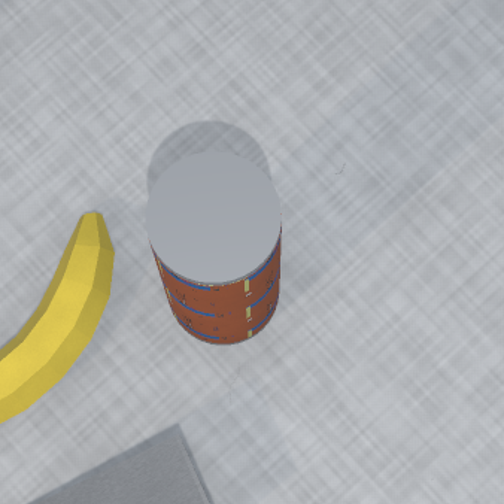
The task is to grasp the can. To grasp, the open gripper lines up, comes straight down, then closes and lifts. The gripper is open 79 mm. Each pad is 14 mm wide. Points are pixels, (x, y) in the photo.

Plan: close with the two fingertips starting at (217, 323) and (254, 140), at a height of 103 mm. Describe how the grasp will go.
It's held firmly, and lifts cleanly.
